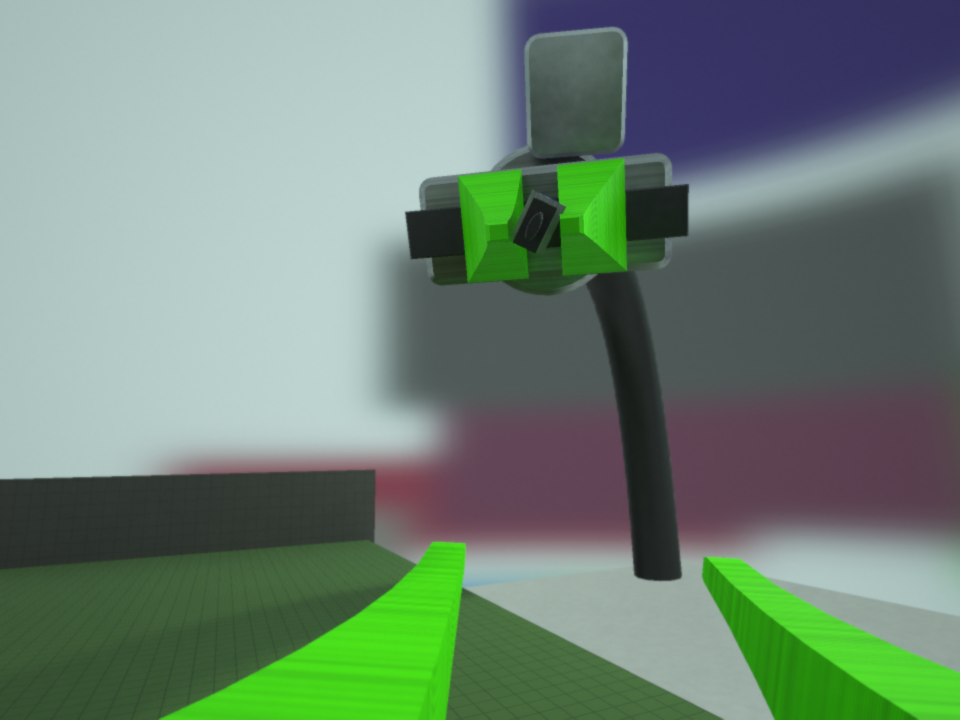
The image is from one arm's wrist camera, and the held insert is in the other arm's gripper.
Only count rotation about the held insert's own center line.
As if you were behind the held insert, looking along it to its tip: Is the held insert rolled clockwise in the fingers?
no

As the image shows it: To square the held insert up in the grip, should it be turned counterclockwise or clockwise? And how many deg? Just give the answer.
30.2° counterclockwise

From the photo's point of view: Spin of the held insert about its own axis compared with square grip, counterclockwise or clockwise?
clockwise

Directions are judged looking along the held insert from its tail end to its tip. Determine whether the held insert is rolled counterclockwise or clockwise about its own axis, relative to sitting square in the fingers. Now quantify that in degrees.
30.2° counterclockwise
